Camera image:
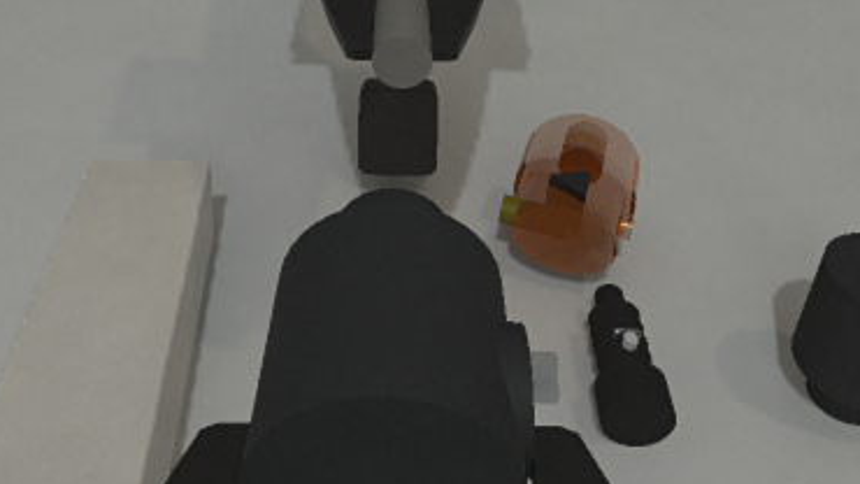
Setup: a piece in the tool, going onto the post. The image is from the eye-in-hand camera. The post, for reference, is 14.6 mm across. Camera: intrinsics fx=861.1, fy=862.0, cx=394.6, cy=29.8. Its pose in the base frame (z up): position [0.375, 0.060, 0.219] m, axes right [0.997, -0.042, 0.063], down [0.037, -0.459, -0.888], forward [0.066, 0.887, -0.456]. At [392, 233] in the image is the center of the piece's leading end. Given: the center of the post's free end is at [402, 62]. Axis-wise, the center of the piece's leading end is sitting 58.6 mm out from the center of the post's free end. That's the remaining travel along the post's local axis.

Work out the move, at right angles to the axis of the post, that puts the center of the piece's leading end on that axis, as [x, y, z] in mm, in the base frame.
[2.0, -0.1, 0.0]
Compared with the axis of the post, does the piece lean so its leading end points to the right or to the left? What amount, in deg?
Right, 1°
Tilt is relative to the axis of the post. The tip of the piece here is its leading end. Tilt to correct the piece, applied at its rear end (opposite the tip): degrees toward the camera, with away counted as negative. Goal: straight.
-3°
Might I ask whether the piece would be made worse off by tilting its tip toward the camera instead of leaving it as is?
No
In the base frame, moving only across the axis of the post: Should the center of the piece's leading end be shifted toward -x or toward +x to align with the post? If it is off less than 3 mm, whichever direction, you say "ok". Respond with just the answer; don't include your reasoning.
ok
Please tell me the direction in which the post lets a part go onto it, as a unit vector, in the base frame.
[0.04, 1.00, 0.05]
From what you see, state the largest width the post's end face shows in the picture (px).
60 px
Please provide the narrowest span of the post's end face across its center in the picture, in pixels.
51 px
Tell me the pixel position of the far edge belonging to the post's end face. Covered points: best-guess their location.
[402, 88]
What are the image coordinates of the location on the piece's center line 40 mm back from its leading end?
[385, 424]
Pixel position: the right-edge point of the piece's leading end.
[450, 234]
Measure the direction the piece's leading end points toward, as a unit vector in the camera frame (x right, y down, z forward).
[0.02, -0.46, 0.89]
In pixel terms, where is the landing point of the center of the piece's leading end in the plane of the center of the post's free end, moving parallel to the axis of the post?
[394, 62]
